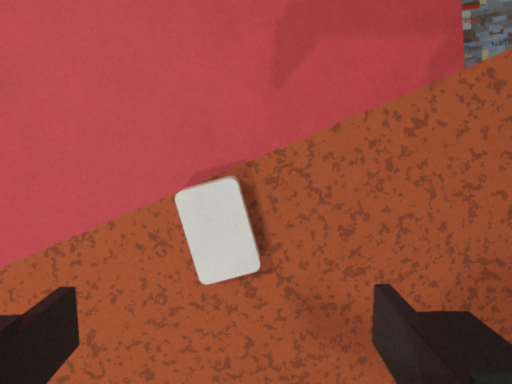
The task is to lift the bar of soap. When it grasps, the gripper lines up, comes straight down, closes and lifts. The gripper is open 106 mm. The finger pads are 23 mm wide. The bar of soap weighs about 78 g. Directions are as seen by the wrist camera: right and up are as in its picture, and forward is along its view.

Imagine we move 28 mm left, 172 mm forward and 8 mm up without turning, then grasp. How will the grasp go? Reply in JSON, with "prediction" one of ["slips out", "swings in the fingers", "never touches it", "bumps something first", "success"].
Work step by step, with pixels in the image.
Open fingertips: [147, 235] and [272, 234]
Their height above the table: 13 mm
Way in: clear.
The fingers overlap it by 11 mm from their tips.
Width at the pads: 56 mm
Once gripped, the pads press on it about 10° from head-on.
Weight: about 78 g
Center of mass: [219, 229], 5 mm horizontally from the middle of where it's gripped
The pads can hold that.
Answer: {"prediction": "success"}
